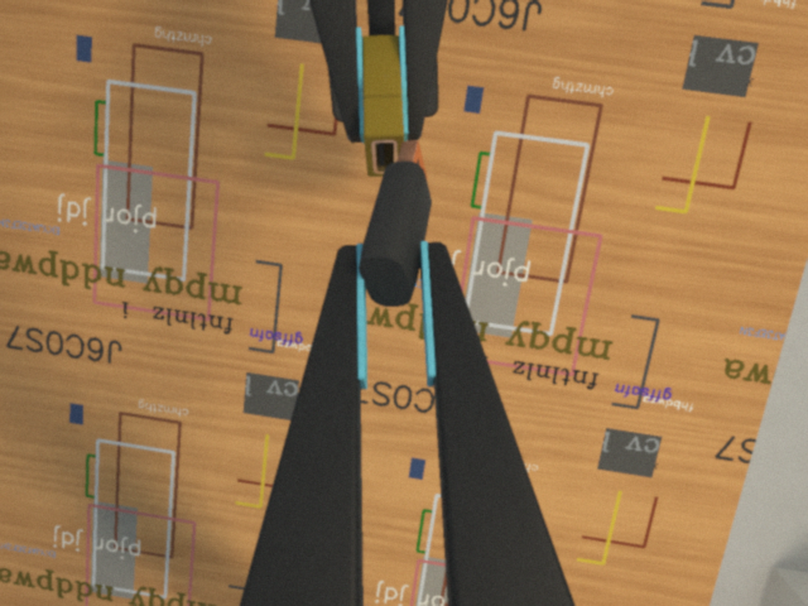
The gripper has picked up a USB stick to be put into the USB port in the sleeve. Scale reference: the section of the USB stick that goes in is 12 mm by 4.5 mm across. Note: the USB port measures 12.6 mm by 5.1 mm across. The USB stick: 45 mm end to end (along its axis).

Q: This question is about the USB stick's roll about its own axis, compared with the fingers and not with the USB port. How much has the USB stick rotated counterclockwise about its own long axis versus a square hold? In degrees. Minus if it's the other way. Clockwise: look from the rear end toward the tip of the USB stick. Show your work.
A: Across its tip, its midline runs from (406, 161) to (423, 159)
Square in the fingers, that would run from (406, 159) to (423, 160)
So it's rolled about 13° counterclockwise
Final answer: +13

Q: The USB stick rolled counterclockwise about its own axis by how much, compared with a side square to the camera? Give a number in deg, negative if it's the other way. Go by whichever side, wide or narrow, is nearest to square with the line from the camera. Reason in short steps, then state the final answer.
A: Across its tip, its midline runs from (406, 161) to (423, 159)
Square to the camera, that would run from (406, 158) to (423, 162)
So it's rolled about 24° counterclockwise
Final answer: +24

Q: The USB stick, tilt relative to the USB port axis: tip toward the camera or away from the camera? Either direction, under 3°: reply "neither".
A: away

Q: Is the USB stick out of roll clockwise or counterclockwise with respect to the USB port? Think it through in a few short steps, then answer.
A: Across its tip, its midline runs from (406, 161) to (423, 159)
Matched to the USB port, that would run from (406, 159) to (423, 160)
So it's rolled about 15° counterclockwise
Final answer: counterclockwise

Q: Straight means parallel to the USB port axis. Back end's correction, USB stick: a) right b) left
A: a

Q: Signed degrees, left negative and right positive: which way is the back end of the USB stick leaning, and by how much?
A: -11°

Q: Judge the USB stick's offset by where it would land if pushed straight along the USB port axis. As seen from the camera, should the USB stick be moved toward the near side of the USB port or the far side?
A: far

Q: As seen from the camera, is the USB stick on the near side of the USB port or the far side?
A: near
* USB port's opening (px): (384, 157)
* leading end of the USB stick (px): (415, 160)
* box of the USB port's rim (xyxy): [374, 142, 394, 171]
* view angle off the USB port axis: 52°
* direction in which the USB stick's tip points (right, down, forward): [0.15, -0.74, 0.65]
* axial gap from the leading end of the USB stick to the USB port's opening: 6.3 mm
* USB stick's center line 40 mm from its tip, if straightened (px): (423, 297)
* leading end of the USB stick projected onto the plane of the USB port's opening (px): (413, 141)
